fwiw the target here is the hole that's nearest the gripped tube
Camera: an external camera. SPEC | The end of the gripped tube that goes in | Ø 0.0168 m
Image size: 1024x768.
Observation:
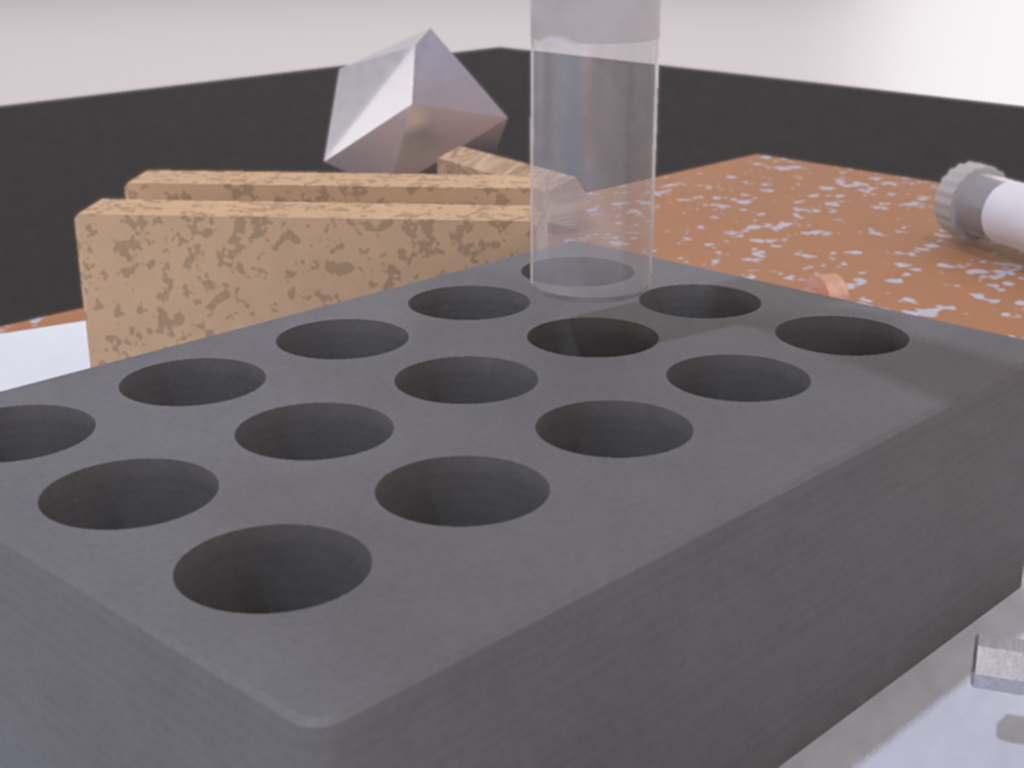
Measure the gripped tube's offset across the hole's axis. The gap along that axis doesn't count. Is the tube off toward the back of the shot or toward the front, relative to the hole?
Toward the back
